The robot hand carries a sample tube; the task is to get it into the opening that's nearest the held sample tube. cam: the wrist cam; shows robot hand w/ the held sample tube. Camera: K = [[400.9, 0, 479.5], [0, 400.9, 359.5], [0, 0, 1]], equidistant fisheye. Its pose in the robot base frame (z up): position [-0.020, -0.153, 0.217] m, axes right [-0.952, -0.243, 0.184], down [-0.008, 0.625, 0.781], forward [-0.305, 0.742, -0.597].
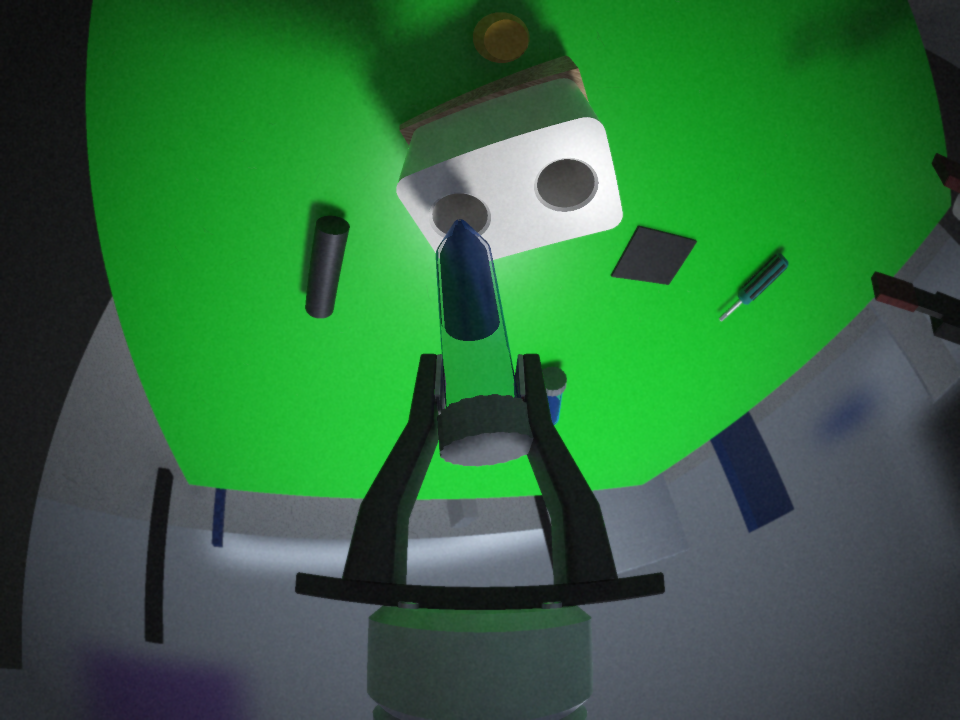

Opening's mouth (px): (459, 218)
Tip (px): (459, 224)
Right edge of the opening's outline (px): (487, 219)
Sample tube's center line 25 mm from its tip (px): (464, 262)
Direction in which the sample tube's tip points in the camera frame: [-0.11, -0.84, 0.54]
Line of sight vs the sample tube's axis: 38.0°
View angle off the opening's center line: 36.7°
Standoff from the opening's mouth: 4.5 mm
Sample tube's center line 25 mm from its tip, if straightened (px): (457, 262)
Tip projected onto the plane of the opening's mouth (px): (460, 218)
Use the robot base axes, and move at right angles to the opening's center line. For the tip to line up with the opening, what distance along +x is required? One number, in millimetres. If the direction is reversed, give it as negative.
0.1
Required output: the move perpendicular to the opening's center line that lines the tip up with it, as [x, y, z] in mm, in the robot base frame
[0.1, 0.0, 0.0]
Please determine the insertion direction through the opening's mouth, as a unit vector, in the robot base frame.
[-0.16, -0.12, -0.98]
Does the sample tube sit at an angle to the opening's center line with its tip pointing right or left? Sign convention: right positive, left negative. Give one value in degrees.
-6.3
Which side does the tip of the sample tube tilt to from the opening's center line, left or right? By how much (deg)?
6.3° left
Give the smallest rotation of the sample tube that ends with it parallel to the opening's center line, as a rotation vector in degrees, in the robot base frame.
[-1, 6, -1]
